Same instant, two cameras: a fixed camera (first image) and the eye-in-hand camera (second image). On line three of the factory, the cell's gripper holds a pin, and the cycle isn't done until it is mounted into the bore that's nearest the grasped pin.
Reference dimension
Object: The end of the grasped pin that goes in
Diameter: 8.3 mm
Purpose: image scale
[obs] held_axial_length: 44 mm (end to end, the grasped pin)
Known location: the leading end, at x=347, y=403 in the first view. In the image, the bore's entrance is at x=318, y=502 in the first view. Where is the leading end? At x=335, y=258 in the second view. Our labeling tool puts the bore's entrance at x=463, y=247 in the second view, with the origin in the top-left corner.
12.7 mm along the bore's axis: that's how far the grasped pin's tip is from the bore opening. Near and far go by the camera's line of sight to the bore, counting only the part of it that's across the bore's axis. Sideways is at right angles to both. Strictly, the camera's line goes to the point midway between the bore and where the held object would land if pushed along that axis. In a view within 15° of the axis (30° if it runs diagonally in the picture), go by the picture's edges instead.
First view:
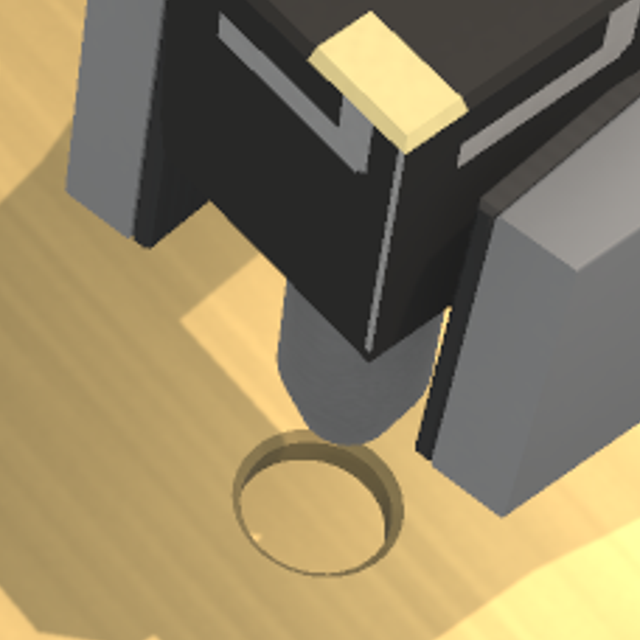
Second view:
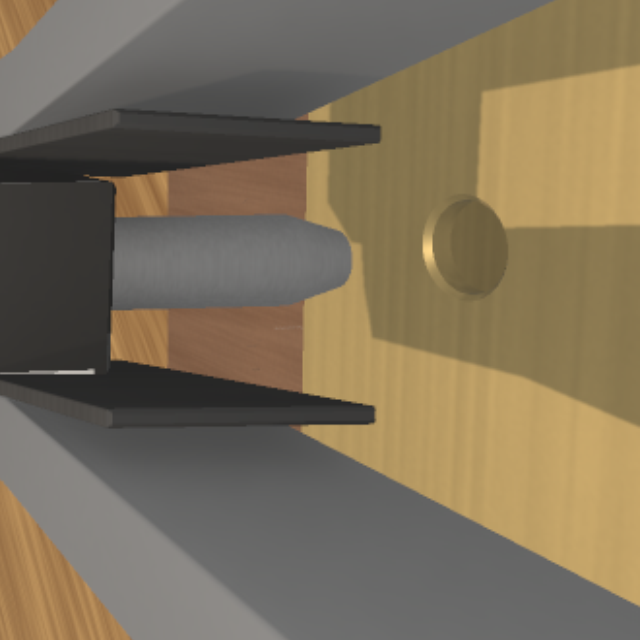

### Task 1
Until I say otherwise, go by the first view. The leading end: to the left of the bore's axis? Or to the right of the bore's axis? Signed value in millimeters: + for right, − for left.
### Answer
-0.4

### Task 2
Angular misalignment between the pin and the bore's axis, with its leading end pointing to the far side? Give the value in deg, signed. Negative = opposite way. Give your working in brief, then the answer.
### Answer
Leading end at x=347, y=403
30 mm back along its center line: x=396, y=106
If it were straight, that would be at x=467, y=88
The difference has a component of 36.5 px to the near side
At about 16.67 px/mm, that's 36.5 / 16.67 = 2.2 mm
Its tail end leans asin(2.2 / 30) = 4° that way, so its leading end points to the far side
Answer: 4

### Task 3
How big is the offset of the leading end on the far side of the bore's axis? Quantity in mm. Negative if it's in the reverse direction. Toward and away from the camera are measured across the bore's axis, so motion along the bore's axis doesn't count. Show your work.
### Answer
The first view: leading end at x=347, y=403, bore at x=318, y=502
The second view: leading end at x=335, y=258, bore at x=463, y=247
Let g be the gap along the axis, d the offset away from the first view's camera, and s the offset to the right in the first view
s ≈ -0.4 mm
In the first view it looks 5.7 mm out along the axis: 0.52 g + 0.85 d = 5.7
In the second view it looks 10.1 mm out along the axis: 0.73 g - 0.64 d - 0.24 s = 10.1
Solving: g = 12.7 mm, d = -1.1 mm
Answer: -1.1

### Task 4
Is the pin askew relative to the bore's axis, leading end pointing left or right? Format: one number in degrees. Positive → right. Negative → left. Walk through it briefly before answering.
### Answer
Leading end at x=347, y=403
30 mm back along its center line: x=396, y=106
If it were straight, that would be at x=467, y=88
The difference has a component of 59.6 px left
At about 21.1 px/mm, that's 59.6 / 21.1 = 2.8 mm
Its tail end leans asin(2.8 / 30) = 5° that way, so its leading end points right
Answer: 5
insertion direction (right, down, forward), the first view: [0.02, 0.49, 0.87]
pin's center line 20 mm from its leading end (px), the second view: x=123, y=263
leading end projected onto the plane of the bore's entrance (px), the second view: x=453, y=248
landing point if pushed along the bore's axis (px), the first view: x=305, y=514

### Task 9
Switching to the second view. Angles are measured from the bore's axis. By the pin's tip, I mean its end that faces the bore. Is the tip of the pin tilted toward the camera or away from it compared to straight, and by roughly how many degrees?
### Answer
Toward the camera, 6°
